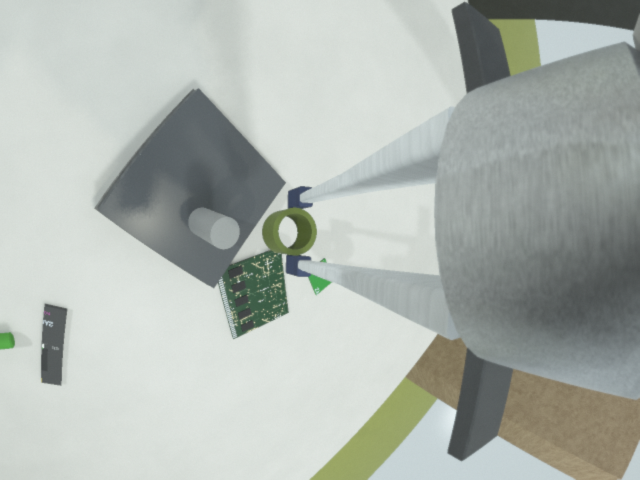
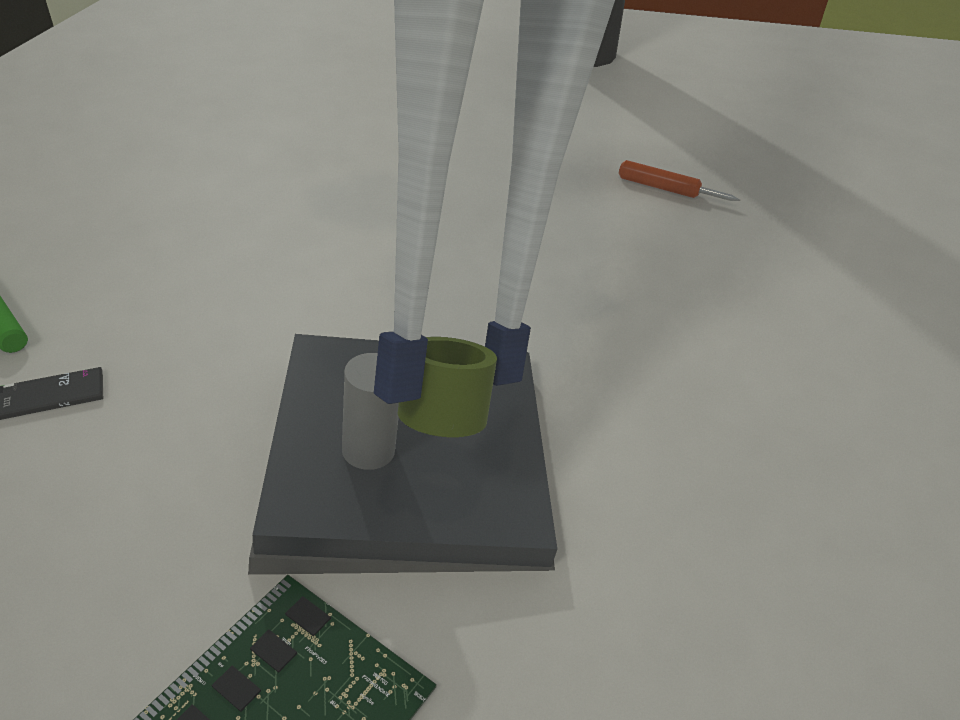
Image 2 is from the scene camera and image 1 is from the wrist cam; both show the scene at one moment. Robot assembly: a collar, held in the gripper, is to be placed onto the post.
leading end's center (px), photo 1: (282, 232)
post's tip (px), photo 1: (225, 233)
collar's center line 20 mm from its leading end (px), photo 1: (295, 231)
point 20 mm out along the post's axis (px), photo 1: (242, 241)
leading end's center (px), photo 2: (442, 417)
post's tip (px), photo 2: (374, 371)
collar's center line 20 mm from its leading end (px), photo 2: (451, 352)
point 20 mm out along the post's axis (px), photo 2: (377, 322)
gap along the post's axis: 9 mm
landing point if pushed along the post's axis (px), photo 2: (439, 437)
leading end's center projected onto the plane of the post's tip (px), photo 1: (274, 229)

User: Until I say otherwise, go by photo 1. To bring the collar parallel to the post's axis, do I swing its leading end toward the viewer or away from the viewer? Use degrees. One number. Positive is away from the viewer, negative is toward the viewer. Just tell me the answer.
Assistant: -20.1

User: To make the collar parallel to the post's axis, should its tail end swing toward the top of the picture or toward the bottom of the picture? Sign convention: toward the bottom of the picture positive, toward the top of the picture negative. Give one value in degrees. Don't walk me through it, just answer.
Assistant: 6.6

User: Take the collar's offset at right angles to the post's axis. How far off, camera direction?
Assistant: 31 mm too far from the camera.

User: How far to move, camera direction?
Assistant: 31 mm toward the camera.

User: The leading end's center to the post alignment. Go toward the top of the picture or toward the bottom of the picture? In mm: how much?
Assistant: down, 13 mm

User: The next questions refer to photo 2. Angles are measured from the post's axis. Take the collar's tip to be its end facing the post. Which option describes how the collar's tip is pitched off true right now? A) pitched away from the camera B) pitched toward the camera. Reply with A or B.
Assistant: B

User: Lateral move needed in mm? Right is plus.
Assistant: -22 mm

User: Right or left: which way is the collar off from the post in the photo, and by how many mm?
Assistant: Right, 22 mm
